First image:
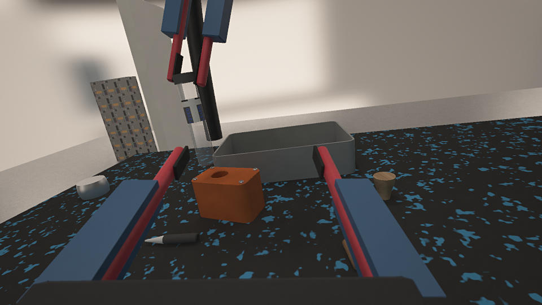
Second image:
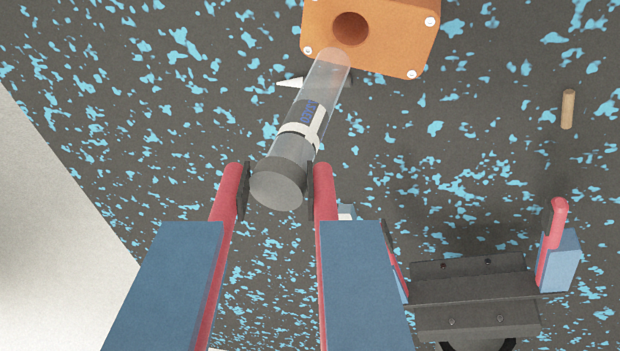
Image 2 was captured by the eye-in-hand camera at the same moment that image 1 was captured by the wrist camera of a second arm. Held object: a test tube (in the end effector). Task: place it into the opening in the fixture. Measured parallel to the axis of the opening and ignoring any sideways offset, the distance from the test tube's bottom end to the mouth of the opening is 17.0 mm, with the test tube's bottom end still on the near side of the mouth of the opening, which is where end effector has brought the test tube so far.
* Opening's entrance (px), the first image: [219, 174]
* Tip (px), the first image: [208, 163]
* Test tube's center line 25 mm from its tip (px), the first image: [202, 141]
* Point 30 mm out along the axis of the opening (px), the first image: [214, 149]
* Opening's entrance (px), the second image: [350, 30]
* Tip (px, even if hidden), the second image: [333, 61]
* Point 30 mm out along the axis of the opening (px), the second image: [340, 60]
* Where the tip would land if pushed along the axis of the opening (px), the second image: [339, 44]
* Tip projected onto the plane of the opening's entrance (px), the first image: [211, 177]
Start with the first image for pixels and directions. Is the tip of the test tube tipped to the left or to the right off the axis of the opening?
Right
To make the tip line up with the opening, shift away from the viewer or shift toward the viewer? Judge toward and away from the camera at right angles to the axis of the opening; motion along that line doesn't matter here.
Away
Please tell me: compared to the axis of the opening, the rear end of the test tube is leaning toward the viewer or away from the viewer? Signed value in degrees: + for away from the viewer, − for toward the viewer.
3
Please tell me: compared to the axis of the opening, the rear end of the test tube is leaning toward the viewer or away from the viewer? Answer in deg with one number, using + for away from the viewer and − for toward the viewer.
3
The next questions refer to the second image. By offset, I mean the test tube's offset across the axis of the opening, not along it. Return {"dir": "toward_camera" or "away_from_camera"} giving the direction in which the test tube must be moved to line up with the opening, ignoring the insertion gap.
{"dir": "toward_camera"}
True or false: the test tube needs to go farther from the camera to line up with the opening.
False
